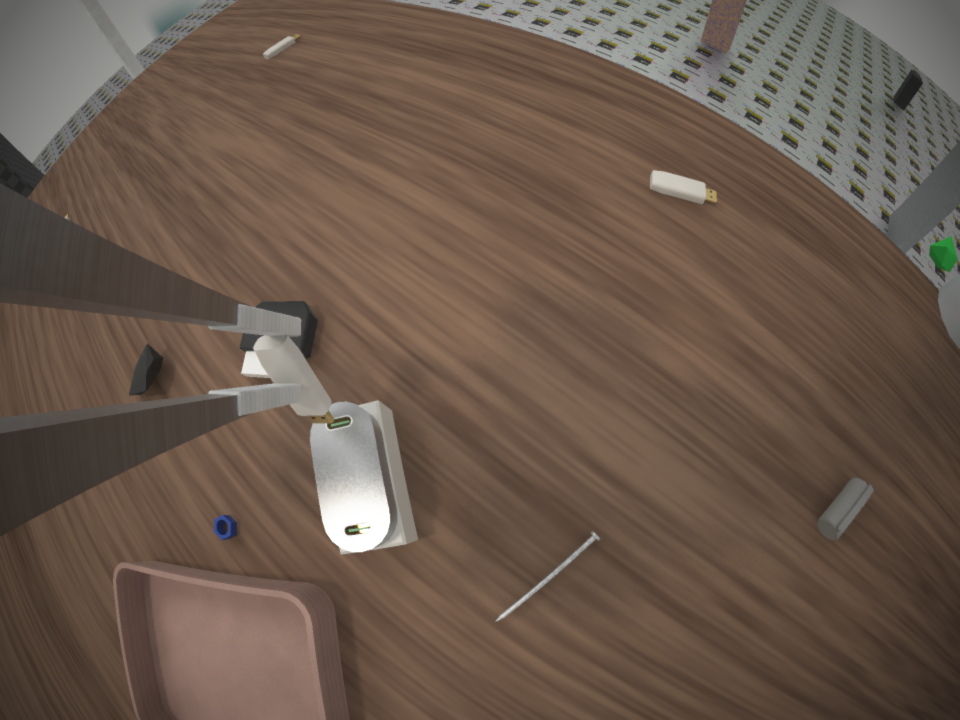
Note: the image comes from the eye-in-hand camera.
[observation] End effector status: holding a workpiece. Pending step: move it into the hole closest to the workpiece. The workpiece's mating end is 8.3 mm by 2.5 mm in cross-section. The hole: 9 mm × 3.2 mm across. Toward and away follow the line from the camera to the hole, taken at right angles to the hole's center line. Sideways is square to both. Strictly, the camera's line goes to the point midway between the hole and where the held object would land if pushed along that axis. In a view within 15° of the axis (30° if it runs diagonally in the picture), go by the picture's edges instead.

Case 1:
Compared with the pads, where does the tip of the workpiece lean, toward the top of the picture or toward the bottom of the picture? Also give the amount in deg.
Down, 43°
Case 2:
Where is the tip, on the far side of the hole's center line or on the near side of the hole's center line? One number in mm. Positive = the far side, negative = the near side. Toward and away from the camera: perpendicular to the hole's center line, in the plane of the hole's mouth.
+2.5
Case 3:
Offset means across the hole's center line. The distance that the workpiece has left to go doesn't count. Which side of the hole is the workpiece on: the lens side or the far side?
the far side
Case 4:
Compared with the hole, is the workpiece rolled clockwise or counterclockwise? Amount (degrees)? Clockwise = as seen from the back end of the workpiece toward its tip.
Clockwise, 14°
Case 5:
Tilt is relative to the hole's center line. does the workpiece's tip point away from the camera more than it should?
no
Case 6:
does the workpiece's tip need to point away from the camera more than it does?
yes
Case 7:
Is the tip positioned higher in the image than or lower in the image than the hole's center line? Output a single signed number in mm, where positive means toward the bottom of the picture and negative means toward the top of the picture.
+1.6
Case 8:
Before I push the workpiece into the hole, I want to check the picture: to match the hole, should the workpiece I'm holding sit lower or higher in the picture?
higher
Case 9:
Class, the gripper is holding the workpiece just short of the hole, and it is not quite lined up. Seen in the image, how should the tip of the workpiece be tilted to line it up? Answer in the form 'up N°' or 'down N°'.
up 21°
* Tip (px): (323, 420)
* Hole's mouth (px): (338, 422)
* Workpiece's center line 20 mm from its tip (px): (295, 380)
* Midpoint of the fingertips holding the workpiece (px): (287, 360)
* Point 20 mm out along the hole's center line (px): (312, 409)
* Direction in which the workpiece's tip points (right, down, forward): [0.17, 0.68, 0.71]
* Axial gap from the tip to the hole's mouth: 5.7 mm
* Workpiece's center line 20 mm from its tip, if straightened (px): (294, 407)
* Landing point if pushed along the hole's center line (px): (330, 424)
